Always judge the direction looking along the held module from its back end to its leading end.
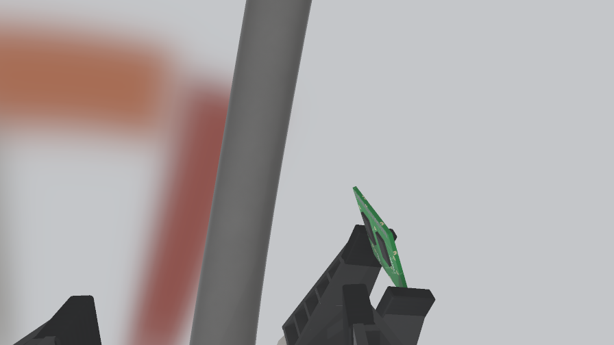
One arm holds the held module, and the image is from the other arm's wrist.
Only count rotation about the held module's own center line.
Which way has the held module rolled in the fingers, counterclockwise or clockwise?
clockwise
